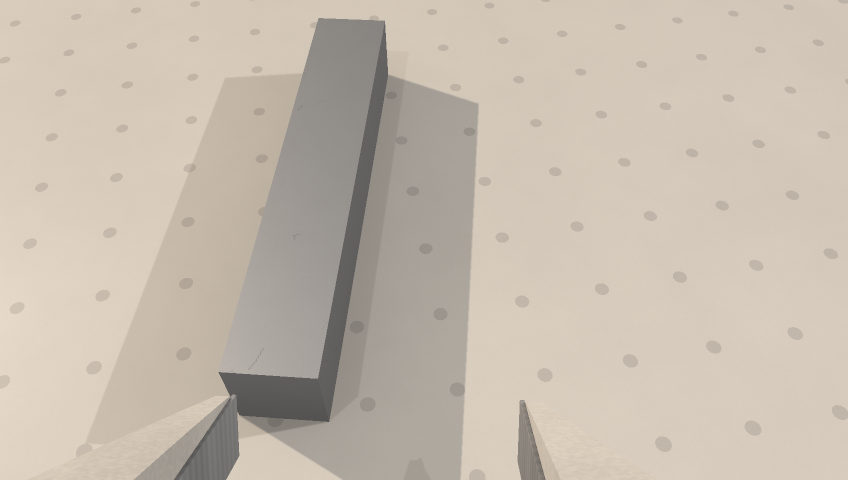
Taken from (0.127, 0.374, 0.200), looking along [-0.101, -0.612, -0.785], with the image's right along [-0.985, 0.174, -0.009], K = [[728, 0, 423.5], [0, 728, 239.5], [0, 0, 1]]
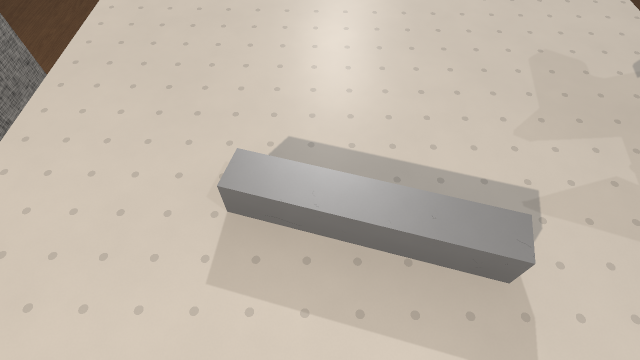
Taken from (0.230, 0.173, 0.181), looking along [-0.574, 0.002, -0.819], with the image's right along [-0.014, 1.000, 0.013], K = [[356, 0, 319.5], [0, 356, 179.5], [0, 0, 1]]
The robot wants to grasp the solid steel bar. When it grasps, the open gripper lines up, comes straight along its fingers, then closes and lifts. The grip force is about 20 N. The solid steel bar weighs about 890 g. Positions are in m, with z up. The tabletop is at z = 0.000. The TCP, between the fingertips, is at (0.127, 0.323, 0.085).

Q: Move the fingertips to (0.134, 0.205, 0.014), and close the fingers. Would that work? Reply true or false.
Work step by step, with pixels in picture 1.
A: Open fingertips: (255, 198) and (392, 200)
Their height above the table: 0.014 m
Way in: clear.
The fingers overlap it by 0.027 m from their tips.
Width at the pads: 0.027 m
Once gripped, the pads press on it head-on.
Weight: about 890 g
Center of mass: (323, 188)
The pads can hold that.
Answer: true
